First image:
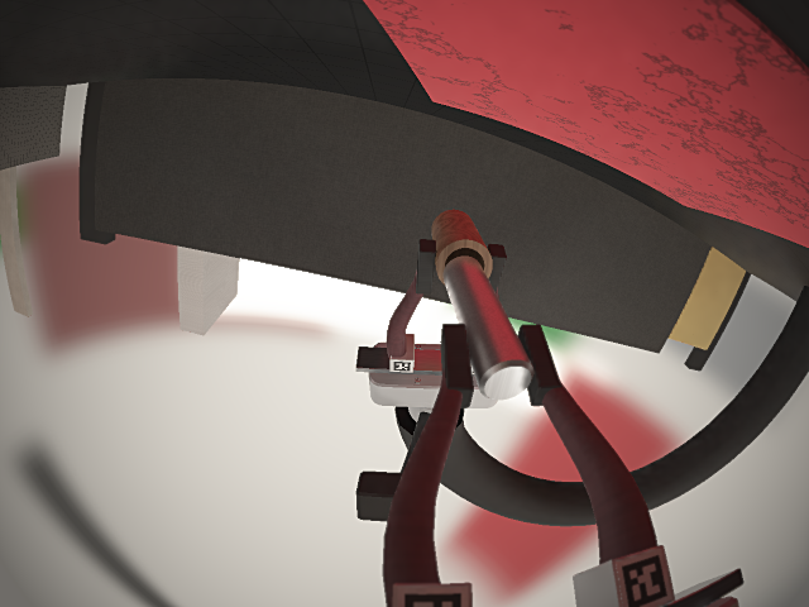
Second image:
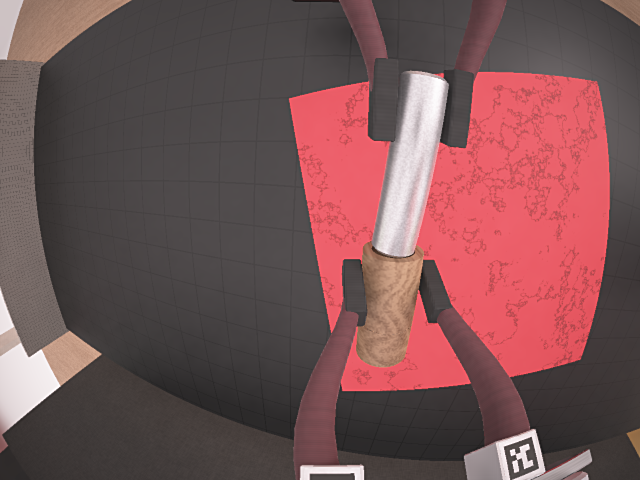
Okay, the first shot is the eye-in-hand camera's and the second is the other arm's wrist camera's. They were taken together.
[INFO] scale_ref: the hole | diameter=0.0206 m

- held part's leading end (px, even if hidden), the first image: (462, 272)
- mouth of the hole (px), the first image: (464, 266)
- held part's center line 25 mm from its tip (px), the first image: (473, 299)
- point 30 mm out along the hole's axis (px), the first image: (473, 294)
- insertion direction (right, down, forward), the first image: [0.01, -0.51, 0.86]
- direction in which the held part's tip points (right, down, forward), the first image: [-0.09, -0.59, 0.80]
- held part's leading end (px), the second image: (392, 248)
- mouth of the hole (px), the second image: (393, 249)
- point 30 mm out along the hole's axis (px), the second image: (398, 185)
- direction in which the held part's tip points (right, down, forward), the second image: [-0.11, 0.89, 0.45]
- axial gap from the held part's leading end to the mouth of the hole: 1.4 mm
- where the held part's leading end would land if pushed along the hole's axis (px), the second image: (392, 251)
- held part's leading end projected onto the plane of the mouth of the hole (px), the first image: (461, 271)

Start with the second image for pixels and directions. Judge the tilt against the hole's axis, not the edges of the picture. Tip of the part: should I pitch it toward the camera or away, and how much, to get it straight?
Toward, 3°

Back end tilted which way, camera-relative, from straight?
Toward the camera.

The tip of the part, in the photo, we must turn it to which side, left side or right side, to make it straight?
right

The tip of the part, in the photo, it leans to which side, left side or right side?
left

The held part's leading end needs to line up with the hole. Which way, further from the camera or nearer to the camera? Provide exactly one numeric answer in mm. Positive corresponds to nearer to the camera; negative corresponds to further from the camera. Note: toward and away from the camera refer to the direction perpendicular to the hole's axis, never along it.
-2.8

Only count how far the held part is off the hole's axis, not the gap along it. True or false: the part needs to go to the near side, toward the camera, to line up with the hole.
False

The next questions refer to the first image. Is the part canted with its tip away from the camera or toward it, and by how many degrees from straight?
Tip toward the camera, 7°
